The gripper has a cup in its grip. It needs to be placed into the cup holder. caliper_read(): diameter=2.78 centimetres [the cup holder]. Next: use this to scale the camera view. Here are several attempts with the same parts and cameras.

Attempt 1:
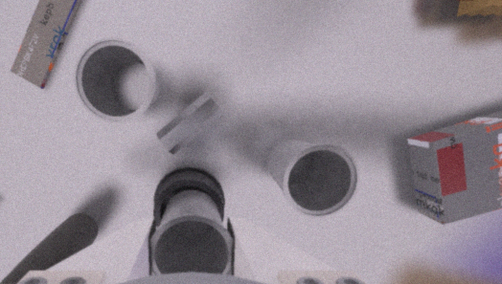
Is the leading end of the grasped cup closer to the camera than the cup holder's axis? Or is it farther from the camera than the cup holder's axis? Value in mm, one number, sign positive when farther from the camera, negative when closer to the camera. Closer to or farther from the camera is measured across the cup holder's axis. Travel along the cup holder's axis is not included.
-0.2
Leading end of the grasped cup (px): [191, 215]

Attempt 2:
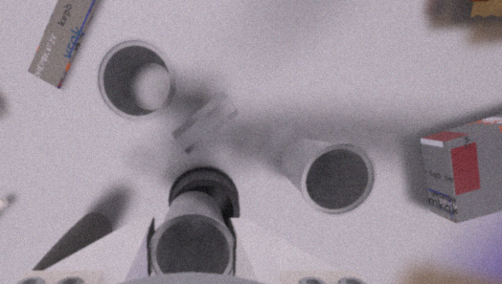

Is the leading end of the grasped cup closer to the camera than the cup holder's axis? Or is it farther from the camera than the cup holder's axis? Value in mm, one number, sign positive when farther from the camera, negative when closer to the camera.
0.3
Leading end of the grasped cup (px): [194, 216]

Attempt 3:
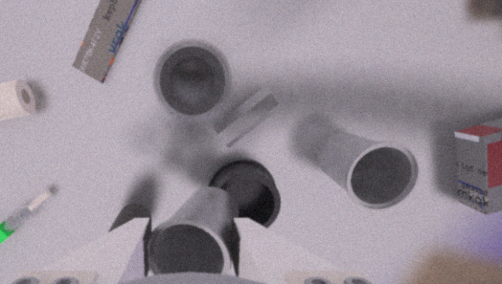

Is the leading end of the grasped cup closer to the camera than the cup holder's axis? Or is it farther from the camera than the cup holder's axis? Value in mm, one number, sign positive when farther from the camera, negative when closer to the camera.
-6.9
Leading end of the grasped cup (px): [212, 212]

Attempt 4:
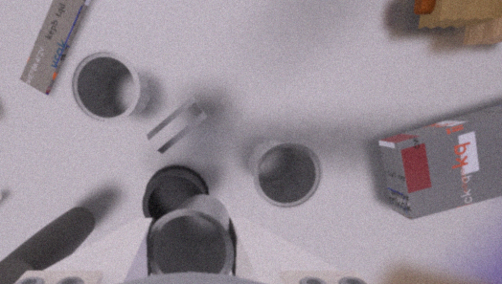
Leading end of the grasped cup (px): [202, 220]

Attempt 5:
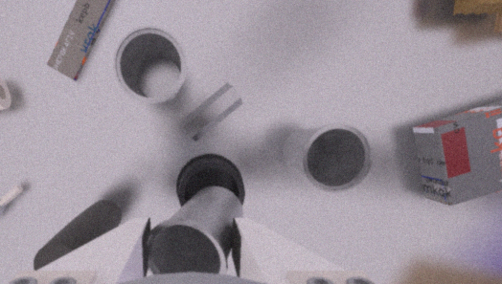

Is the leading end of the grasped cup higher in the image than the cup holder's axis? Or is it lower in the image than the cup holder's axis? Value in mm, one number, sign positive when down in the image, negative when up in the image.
4.6
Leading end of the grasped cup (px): [216, 211]

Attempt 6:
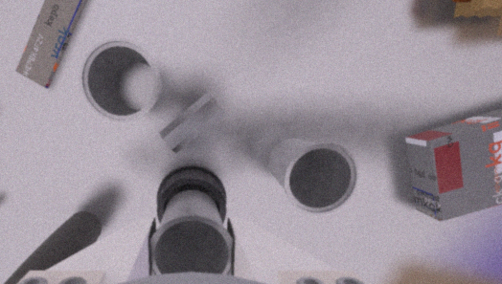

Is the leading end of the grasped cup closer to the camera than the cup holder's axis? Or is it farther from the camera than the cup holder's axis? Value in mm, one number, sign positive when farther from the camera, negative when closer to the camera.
0.0
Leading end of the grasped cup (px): [191, 215]

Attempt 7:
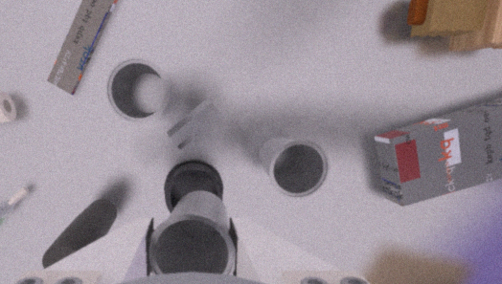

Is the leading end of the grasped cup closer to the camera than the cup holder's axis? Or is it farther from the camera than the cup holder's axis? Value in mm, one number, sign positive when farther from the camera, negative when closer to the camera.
-2.0
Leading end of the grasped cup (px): [200, 216]
